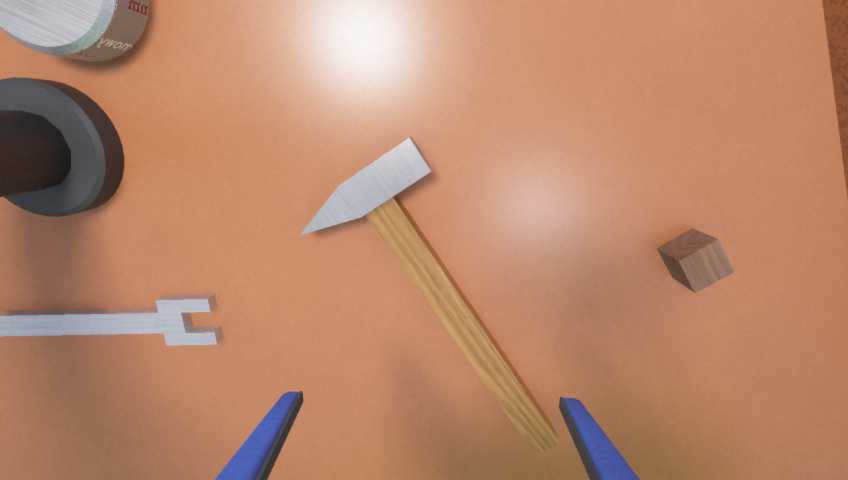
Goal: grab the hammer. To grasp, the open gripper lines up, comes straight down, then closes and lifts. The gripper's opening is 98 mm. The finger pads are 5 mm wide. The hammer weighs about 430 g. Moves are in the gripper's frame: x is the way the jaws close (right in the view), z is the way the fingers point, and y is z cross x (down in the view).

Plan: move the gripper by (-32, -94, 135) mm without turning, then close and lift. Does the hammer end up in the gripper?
No.

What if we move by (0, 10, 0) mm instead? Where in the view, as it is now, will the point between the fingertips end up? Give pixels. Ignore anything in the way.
(430, 420)

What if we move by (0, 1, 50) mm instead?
(431, 333)
